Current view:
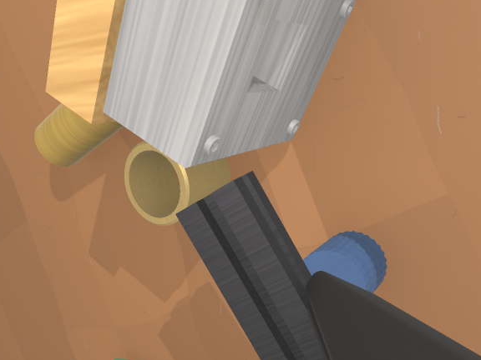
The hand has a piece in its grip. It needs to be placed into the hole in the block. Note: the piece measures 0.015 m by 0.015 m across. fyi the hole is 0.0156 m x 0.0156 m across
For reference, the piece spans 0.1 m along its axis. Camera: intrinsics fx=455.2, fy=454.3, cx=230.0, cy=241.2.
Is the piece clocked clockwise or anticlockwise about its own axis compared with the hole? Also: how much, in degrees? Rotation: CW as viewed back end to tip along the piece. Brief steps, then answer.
Across its tip, its midline runs from [188, 207] to [243, 175]
Matched to the hole, that would run from [192, 205] to [240, 176]
So it's rolled about 14° clockwise
Answer: 14 degrees clockwise
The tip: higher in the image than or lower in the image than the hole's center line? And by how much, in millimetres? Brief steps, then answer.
Tip at [215, 191], hole at [277, 58]
Gap along the axis ≈ 6.4 mm
Pushed straight in, it lands at [194, 176]
Its miss has a component of 144.3 px toward the bottom of the picture
Scale that way ≈ 4.59 px/mm
Offset = 144.3 / 4.59 = 31.4 mm
Answer: 31.4 mm lower
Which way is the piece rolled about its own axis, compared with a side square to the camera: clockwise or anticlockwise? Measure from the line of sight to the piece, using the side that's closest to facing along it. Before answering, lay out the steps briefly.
Across its tip, its midline runs from [188, 207] to [243, 175]
Square to the camera, that would run from [186, 208] to [245, 174]
So it's rolled about 22° anticlockwise
Answer: Anticlockwise
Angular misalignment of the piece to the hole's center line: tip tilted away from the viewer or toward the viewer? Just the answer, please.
Toward
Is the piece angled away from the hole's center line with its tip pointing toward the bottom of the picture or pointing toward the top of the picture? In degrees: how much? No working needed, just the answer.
29 degrees up
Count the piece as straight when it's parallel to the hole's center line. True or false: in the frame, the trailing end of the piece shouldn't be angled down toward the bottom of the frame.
True
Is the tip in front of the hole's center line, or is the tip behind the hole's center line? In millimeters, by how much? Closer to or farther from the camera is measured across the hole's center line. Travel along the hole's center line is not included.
6.9 mm in front
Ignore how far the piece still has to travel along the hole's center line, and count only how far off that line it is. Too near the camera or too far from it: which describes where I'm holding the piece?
Too near the camera.
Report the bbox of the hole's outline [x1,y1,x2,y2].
[246, 19, 307, 93]
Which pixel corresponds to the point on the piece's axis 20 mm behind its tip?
[260, 269]
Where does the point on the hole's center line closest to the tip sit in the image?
[300, 71]
